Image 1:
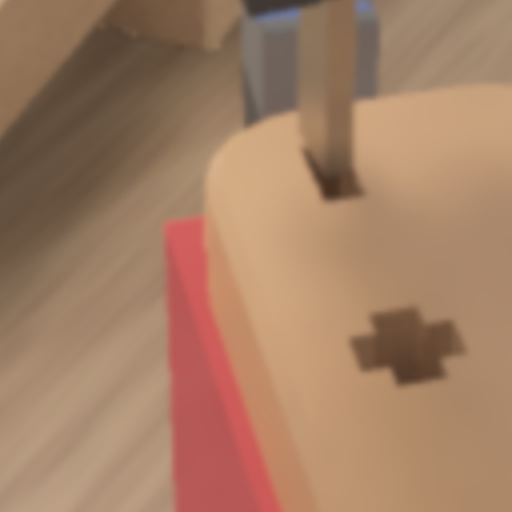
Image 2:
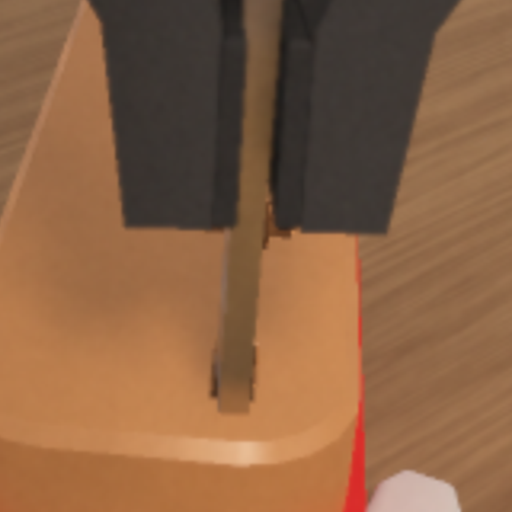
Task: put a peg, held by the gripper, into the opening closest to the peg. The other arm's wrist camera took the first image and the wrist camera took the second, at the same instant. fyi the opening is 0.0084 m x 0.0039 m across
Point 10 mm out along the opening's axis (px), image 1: (333, 85)
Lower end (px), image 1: (325, 151)
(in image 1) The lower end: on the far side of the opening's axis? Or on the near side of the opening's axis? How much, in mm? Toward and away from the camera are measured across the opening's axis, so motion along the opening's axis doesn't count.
3 mm to the far side
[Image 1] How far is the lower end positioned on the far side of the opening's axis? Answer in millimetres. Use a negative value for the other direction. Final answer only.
3
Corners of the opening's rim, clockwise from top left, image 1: (301, 147), (340, 141), (363, 194), (324, 201)
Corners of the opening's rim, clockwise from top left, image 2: (217, 340), (256, 343), (252, 400), (211, 396)
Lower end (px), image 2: (232, 387)
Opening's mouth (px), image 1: (332, 170)
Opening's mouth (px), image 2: (234, 369)
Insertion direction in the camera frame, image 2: [-0.04, 0.86, 0.52]
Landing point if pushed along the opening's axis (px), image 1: (325, 152)
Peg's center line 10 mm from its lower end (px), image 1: (326, 67)
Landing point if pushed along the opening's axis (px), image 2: (232, 388)
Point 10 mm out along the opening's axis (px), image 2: (240, 284)
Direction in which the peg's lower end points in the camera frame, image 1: [-0.03, 0.81, 0.59]
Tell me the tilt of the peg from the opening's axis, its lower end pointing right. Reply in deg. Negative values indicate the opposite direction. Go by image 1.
0.0
